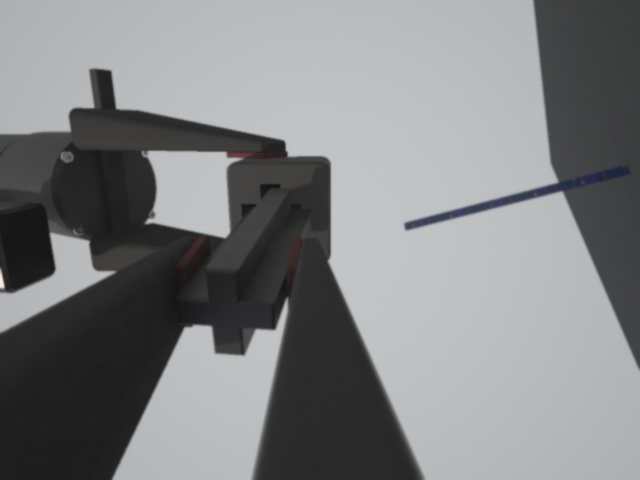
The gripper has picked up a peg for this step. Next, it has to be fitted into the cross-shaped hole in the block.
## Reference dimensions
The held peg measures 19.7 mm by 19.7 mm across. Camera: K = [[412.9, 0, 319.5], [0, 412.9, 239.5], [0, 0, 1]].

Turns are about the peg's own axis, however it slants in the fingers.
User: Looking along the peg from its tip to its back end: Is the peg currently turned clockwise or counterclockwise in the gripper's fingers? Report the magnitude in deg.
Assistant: 0°
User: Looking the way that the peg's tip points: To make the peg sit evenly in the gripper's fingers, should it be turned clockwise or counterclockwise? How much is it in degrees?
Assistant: 0°
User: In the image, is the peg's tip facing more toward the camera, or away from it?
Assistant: Away
